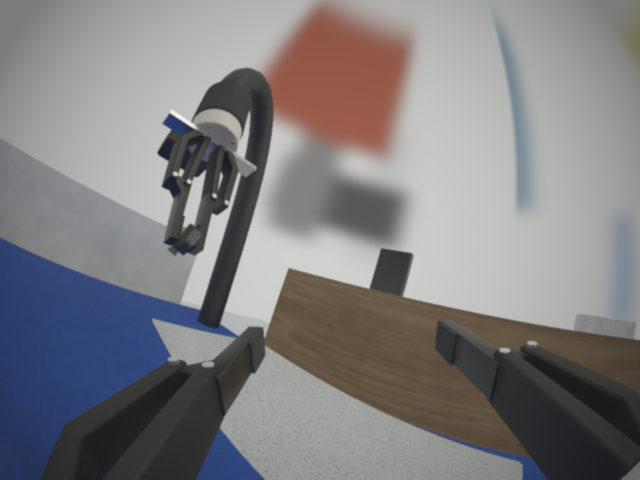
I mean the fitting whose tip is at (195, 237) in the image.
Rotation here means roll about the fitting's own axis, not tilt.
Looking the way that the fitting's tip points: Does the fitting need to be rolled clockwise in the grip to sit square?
Yes
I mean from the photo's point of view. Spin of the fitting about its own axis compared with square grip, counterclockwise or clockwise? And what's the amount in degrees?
Clockwise, 18.5 degrees
